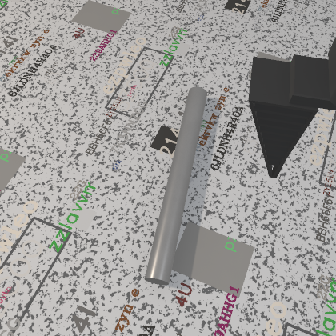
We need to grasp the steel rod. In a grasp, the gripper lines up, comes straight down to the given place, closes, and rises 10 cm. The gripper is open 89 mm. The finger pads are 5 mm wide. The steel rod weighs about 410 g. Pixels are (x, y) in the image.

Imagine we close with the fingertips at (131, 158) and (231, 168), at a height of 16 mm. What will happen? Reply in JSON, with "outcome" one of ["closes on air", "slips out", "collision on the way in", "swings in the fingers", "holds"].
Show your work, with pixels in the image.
Way in: clear.
The fingers overlap it by 3 mm from their tips.
They meet a corner or a slope.
That's too steep for friction to hold.
Answer: {"outcome": "slips out"}
